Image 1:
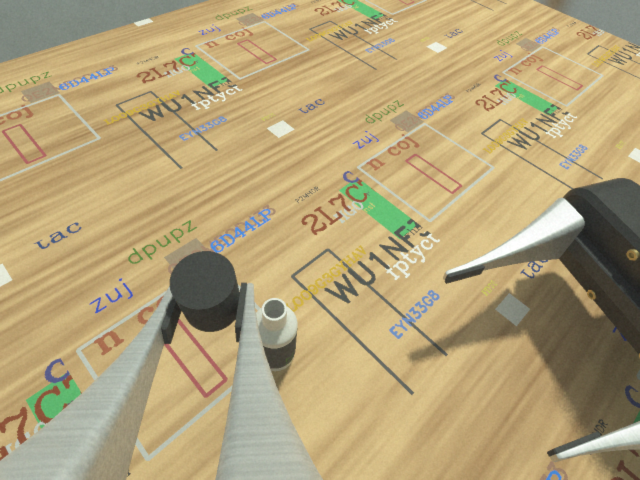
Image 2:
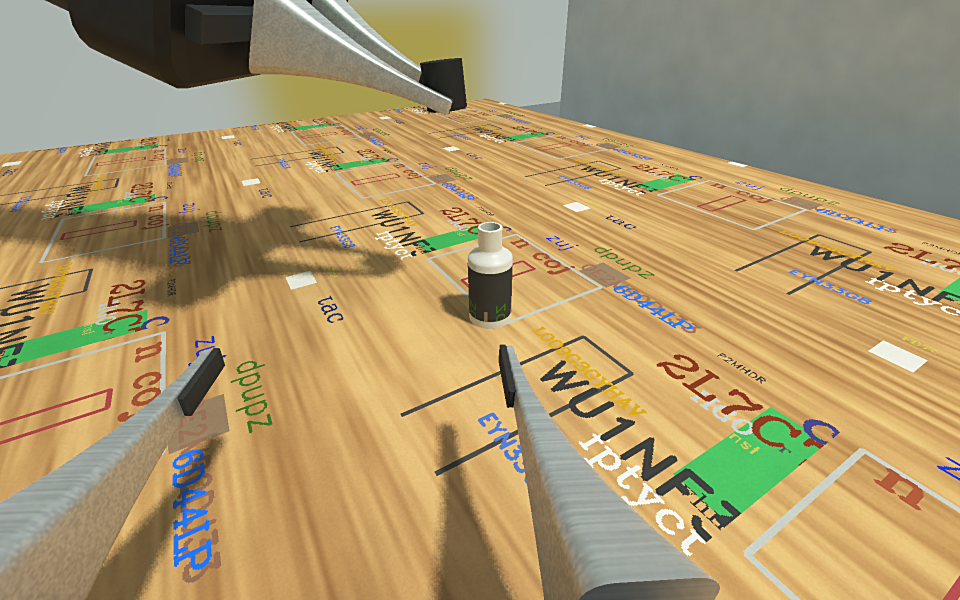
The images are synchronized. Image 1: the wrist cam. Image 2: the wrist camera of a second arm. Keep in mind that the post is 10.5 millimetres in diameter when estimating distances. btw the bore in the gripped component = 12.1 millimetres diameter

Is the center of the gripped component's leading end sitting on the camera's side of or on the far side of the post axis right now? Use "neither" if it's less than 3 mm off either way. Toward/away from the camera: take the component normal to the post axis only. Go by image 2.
Far side

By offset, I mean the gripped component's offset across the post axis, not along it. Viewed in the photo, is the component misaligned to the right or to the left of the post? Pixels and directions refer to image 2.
Left

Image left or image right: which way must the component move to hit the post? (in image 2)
Image right

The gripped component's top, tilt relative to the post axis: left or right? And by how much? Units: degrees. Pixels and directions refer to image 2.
Left, 5 degrees
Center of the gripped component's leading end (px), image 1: (213, 305)
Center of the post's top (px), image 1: (274, 309)
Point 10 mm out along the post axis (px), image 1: (274, 297)
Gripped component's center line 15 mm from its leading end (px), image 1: (204, 283)
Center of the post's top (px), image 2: (490, 226)
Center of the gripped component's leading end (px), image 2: (447, 108)
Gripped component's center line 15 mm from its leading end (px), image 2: (441, 68)
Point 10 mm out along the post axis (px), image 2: (490, 204)
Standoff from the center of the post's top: 43.7 mm
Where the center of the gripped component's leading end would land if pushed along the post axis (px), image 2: (452, 209)
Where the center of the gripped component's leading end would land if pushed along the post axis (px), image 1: (228, 358)

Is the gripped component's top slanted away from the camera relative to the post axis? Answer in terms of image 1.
No

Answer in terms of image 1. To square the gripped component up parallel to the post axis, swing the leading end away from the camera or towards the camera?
Towards
